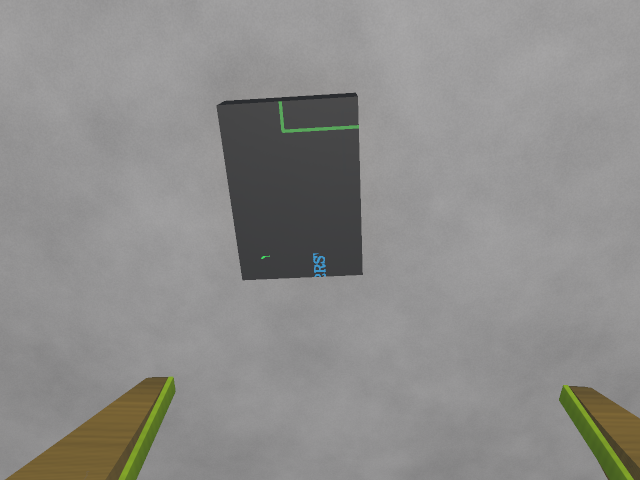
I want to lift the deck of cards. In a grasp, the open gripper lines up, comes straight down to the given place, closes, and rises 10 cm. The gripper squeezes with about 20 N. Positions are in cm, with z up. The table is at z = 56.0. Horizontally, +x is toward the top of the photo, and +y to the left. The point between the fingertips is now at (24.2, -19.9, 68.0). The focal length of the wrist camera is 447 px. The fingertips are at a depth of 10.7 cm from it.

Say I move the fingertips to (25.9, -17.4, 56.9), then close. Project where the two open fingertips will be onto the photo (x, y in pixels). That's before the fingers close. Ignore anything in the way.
(194, 183) and (397, 186)

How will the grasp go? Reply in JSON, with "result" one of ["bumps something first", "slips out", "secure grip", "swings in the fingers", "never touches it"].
{"result": "secure grip"}

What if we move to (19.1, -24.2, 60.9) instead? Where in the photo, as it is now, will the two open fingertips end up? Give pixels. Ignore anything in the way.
(341, 362) and (556, 367)

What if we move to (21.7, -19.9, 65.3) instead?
(214, 385) and (503, 392)
